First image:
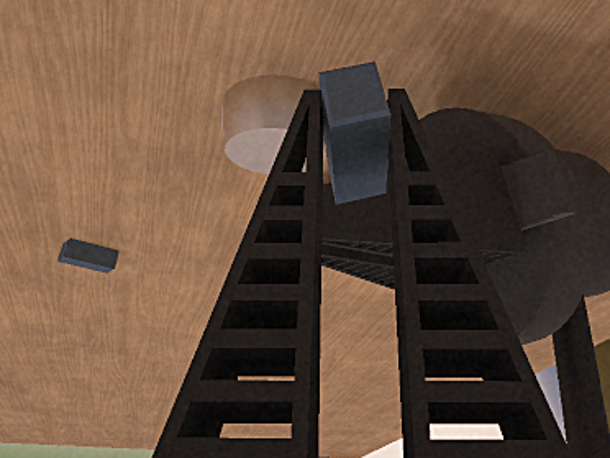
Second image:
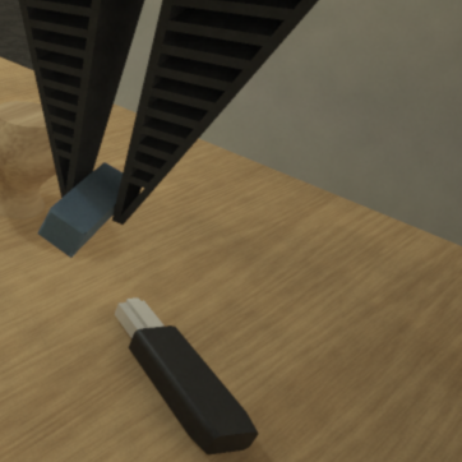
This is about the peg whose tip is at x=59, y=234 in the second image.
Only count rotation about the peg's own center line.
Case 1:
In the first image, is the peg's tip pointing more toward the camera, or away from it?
away

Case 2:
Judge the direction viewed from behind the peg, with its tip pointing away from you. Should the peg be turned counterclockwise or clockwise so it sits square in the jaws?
clockwise

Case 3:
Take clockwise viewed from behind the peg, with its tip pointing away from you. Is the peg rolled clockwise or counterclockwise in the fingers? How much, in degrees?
12° counterclockwise

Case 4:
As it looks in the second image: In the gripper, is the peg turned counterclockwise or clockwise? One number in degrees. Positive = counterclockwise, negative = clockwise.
-12

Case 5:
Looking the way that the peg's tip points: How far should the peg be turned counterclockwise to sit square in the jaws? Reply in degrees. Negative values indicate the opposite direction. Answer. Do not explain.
-12
